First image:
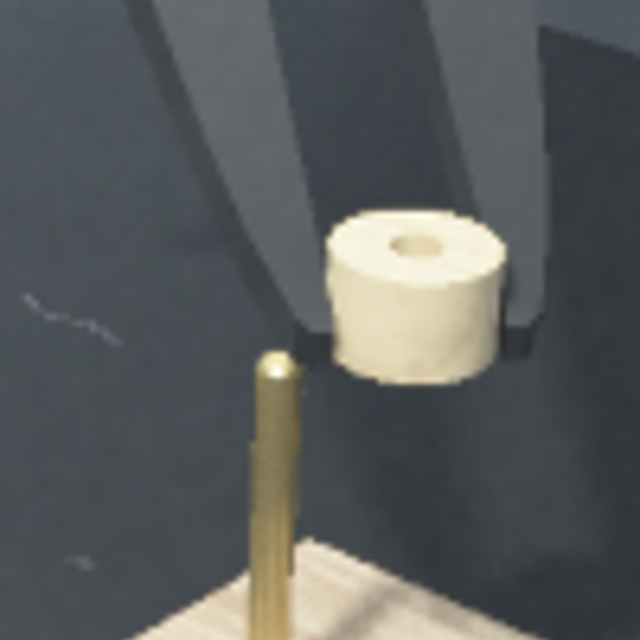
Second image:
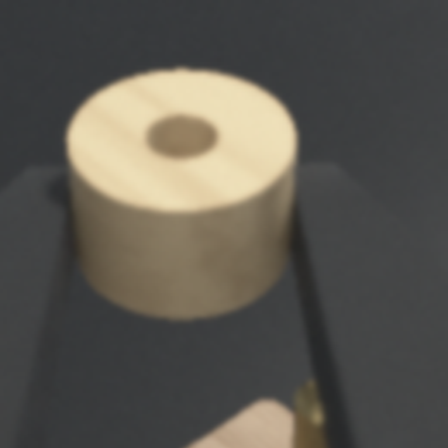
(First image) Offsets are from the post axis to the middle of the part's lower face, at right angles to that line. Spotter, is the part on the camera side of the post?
Yes
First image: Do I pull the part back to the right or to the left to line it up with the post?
left
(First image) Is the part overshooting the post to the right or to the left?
right
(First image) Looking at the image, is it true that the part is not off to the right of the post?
No
